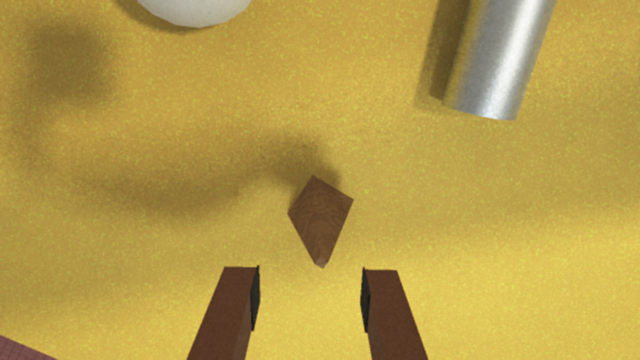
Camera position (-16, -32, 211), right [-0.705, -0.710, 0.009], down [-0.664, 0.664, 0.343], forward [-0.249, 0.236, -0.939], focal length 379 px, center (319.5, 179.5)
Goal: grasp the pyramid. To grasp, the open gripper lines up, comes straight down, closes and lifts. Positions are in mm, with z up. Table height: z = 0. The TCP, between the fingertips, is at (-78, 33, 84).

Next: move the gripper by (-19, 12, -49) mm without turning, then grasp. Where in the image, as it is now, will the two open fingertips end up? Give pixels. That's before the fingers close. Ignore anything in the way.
(284, 262) and (359, 264)

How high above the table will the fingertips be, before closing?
35 mm

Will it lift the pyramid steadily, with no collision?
No.
